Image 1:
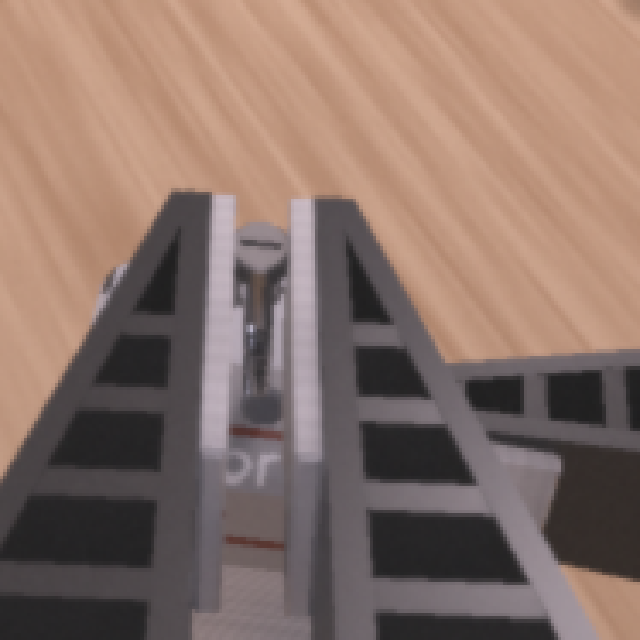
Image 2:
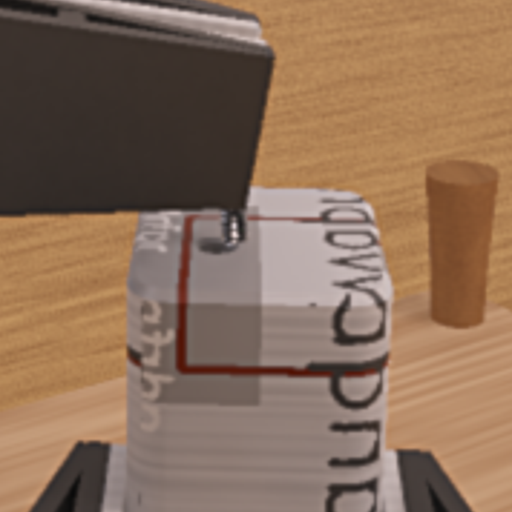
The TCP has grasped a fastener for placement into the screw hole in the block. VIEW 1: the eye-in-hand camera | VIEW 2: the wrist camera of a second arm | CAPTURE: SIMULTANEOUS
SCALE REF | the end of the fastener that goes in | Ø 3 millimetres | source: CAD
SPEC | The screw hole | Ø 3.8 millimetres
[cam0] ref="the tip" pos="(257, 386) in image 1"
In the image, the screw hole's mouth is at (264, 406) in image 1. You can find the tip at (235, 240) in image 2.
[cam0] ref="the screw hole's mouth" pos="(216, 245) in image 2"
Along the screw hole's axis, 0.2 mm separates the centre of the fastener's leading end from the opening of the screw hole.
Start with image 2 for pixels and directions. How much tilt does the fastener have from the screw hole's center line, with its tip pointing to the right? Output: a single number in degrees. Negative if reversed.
5
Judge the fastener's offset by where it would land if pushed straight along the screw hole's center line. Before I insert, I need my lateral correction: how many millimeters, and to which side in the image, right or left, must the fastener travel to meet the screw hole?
2.1 mm, left
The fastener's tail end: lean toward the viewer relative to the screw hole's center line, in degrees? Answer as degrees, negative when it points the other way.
0
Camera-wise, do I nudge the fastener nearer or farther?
nearer
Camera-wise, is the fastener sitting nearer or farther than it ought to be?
farther
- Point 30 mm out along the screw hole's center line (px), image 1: (273, 178)
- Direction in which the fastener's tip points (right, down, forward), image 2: [0.08, 0.97, 0.22]
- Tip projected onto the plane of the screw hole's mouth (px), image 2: (235, 242)
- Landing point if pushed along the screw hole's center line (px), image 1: (257, 388)
